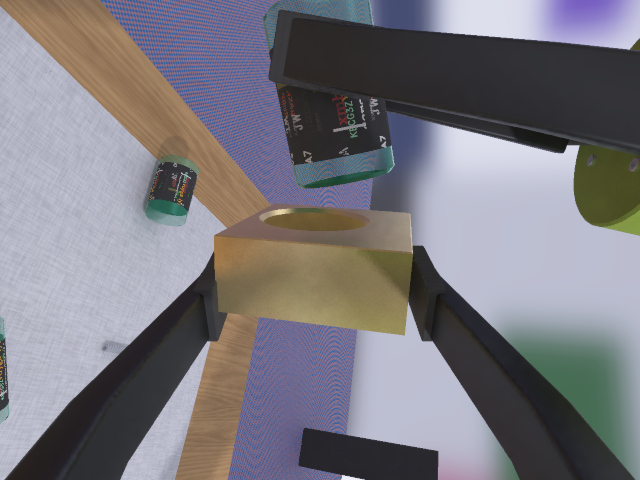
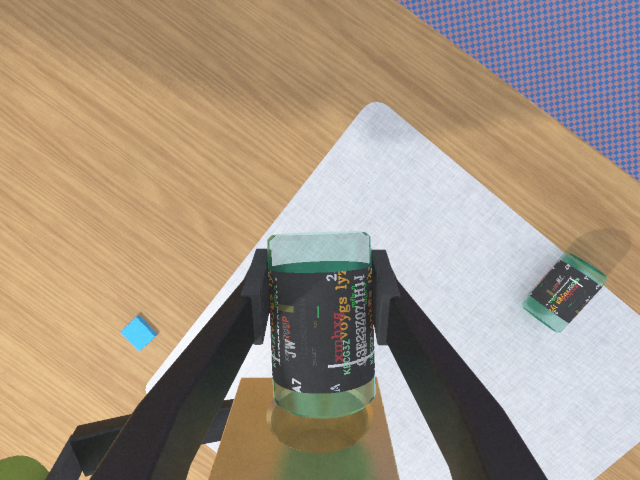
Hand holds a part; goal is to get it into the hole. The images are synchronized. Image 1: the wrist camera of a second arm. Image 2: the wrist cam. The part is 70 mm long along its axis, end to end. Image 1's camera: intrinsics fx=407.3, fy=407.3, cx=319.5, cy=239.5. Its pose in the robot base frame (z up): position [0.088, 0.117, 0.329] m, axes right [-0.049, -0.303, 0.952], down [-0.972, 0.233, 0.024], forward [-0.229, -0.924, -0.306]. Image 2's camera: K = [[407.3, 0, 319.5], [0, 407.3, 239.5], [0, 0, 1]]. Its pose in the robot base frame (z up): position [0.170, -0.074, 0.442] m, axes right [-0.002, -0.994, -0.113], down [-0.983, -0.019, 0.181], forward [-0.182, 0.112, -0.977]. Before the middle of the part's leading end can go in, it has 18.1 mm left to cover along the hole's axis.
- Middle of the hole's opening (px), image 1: (314, 218)
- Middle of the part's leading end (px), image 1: (345, 178)
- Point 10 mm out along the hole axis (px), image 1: (315, 196)
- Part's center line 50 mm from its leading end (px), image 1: (324, 57)
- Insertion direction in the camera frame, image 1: [-0.04, 0.97, 0.26]
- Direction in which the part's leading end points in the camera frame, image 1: [0.19, 0.95, 0.23]
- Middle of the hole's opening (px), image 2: (319, 412)
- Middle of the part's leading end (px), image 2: (324, 396)
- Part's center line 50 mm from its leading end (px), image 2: (320, 279)
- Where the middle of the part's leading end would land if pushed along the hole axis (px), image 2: (324, 431)
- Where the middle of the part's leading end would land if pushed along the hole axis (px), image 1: (343, 219)
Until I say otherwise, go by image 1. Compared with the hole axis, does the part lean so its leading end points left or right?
Right
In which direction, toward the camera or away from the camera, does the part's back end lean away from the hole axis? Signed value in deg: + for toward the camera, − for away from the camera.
-1
